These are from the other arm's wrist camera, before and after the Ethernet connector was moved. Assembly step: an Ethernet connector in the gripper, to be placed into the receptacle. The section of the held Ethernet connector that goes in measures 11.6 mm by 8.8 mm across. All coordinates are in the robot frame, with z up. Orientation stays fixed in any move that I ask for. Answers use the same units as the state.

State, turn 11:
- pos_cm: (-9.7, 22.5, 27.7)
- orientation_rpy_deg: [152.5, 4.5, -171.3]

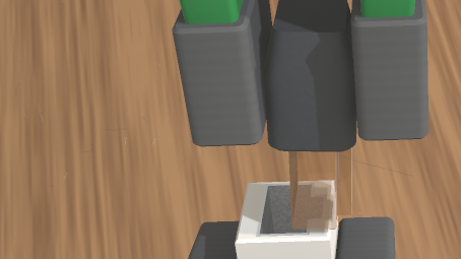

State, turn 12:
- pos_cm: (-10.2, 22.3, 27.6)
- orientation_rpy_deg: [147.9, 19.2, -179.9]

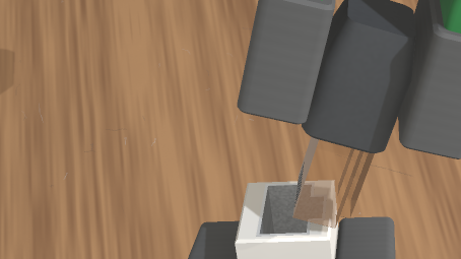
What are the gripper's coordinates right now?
(-10.2, 22.3, 27.6)
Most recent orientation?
[147.9, 19.2, -179.9]
